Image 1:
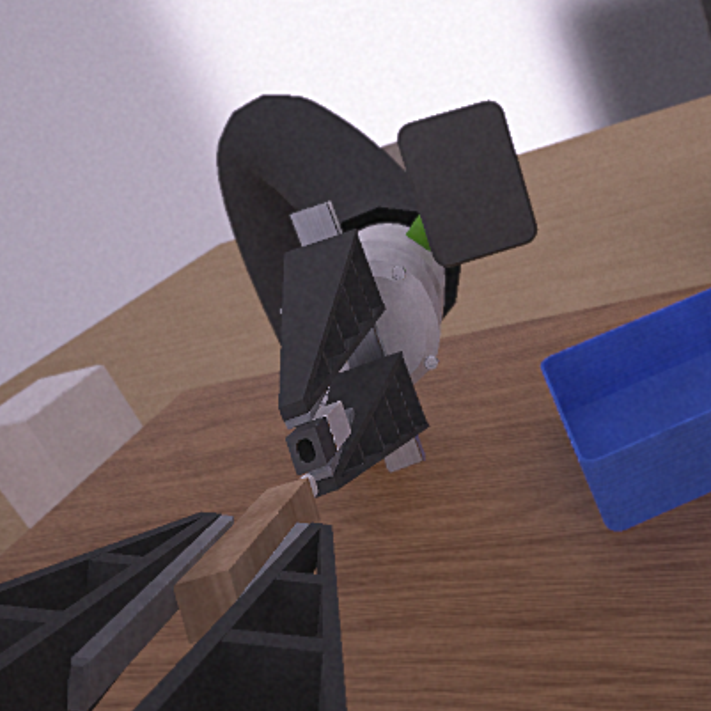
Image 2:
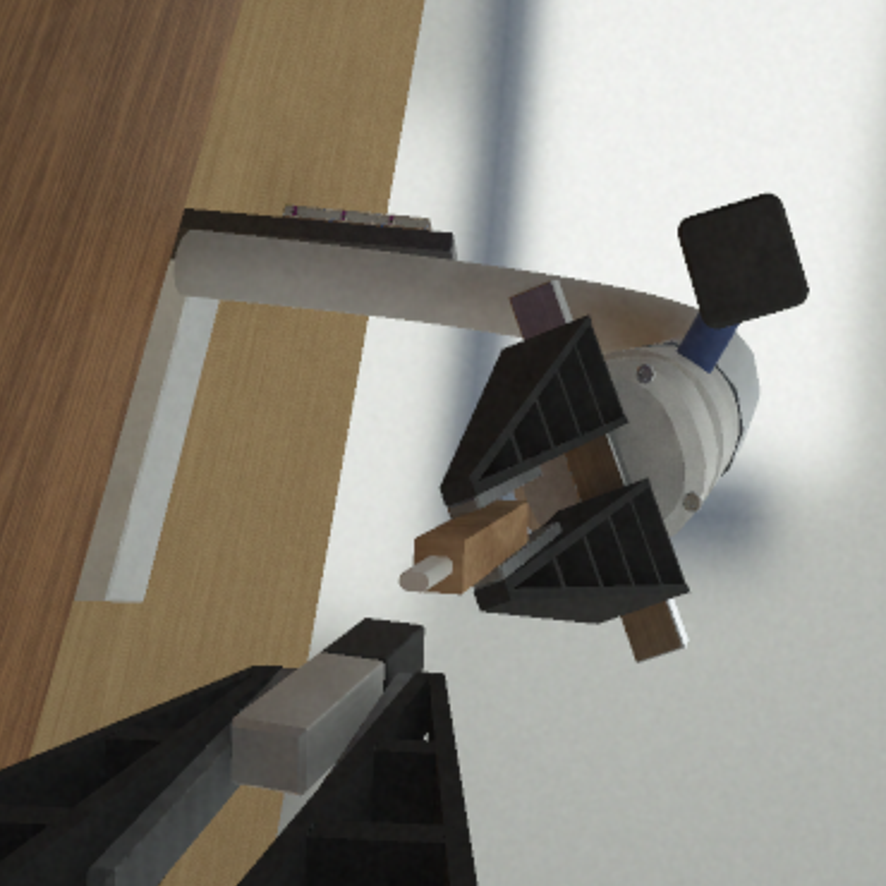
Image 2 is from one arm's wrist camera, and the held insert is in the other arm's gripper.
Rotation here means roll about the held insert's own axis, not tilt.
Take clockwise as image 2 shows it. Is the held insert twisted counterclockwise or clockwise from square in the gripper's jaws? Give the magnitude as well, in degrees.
21.8° clockwise
